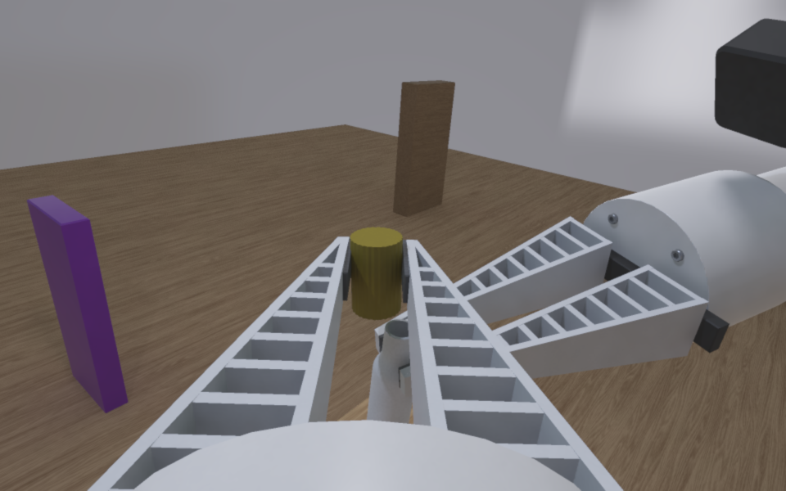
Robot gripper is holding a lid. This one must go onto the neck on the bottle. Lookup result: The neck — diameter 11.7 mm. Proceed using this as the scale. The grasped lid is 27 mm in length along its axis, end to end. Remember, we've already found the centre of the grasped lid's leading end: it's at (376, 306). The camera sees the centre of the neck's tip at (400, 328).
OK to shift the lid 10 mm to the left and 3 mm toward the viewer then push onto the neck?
No. That move goes the wrong way. Tilt the lid's back end 6° to the right and 5° toward the viewer, pivoting on its leading end. Shift the lid 10 mm to the right and 3 mm toward the viewer. Then slide it straight on.
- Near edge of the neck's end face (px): (400, 339)
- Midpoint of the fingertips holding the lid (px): (377, 251)
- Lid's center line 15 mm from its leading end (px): (376, 269)
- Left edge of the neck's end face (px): (384, 326)
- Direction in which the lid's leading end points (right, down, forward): [-0.01, 0.91, 0.41]
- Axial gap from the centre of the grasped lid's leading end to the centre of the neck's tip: 6 mm
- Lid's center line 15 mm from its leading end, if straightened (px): (380, 271)
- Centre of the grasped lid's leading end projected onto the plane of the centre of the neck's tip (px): (375, 320)
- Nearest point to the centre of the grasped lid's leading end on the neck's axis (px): (402, 314)
